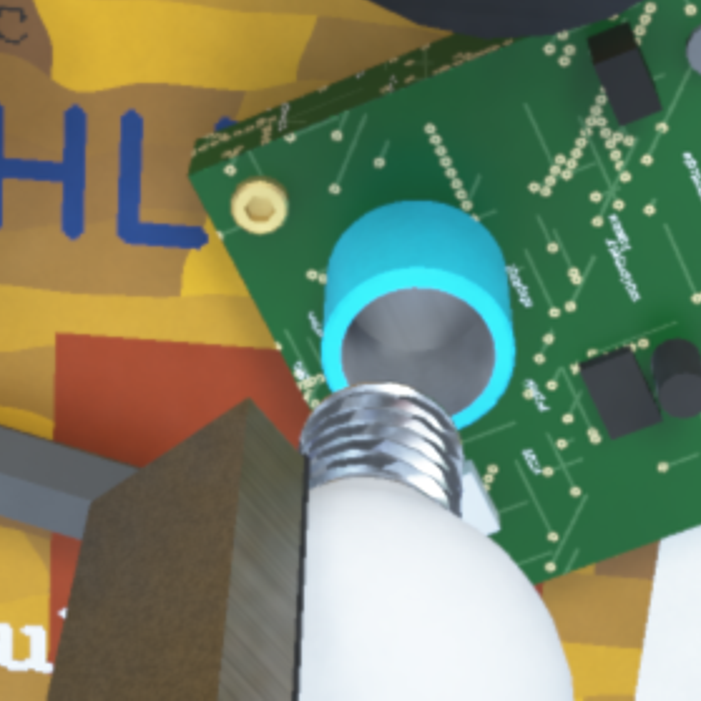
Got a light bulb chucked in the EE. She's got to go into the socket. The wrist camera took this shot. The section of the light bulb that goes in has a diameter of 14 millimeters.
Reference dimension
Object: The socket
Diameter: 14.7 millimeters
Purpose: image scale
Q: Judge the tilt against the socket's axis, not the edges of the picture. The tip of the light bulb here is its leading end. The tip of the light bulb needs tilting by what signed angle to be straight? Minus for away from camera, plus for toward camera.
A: -2°

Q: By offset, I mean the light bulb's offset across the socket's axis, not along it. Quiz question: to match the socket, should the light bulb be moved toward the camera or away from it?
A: Away from it

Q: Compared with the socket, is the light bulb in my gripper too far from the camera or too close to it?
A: It's too close to the camera.

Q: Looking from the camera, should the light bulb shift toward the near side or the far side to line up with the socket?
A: Far side

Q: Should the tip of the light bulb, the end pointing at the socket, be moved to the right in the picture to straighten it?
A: No

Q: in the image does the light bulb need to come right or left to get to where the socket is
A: right
